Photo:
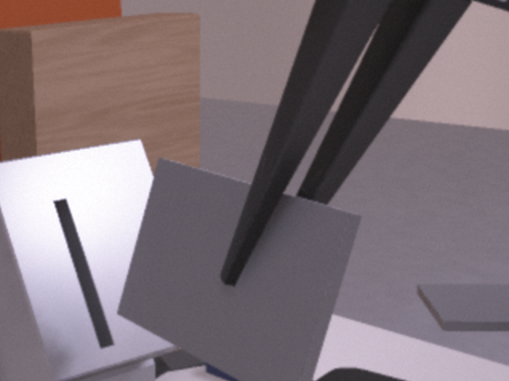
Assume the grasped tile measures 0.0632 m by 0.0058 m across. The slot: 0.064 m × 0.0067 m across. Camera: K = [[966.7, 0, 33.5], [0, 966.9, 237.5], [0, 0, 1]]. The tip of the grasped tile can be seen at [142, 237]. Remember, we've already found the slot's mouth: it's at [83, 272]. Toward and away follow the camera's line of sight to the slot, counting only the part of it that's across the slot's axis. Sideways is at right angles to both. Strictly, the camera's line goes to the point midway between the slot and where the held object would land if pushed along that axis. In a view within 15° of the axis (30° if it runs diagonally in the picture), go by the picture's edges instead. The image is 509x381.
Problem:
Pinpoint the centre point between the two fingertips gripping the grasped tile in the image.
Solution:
[242, 284]

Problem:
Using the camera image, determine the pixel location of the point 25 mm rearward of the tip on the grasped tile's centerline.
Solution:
[183, 254]

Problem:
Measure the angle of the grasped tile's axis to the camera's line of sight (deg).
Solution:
39.8

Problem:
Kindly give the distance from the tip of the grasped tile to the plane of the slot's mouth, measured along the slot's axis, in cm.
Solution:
3.1

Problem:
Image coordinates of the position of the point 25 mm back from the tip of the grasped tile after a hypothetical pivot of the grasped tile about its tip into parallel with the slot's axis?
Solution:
[177, 217]

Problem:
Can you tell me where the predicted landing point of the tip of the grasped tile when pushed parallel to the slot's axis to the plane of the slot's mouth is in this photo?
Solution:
[104, 259]

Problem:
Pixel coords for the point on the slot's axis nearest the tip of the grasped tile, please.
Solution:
[121, 250]

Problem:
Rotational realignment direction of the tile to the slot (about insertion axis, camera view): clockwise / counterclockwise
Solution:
counterclockwise

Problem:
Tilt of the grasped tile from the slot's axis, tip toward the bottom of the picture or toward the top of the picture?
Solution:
Up

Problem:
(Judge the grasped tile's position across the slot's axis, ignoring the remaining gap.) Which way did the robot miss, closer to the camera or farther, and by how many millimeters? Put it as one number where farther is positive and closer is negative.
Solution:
+12 mm

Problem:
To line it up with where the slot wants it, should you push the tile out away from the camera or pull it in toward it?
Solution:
Pull in
